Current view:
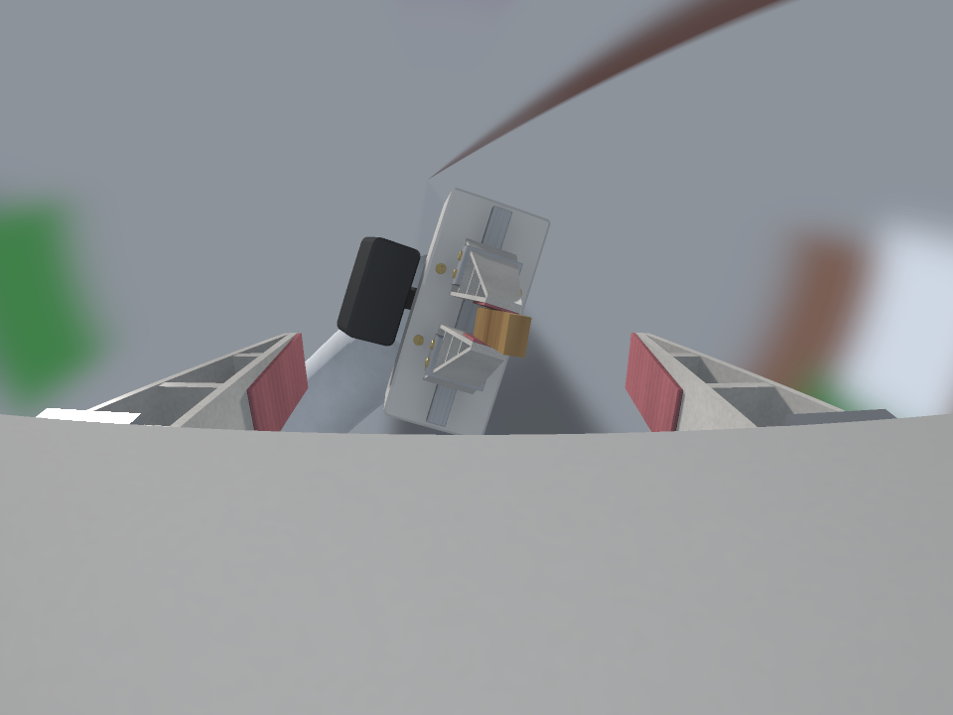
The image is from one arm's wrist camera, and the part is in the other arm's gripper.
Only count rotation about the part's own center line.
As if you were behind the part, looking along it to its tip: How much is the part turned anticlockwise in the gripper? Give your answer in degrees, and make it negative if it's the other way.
-8

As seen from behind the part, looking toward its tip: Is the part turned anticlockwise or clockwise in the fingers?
Clockwise

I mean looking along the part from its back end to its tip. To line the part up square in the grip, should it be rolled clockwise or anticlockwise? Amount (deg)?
8° anticlockwise
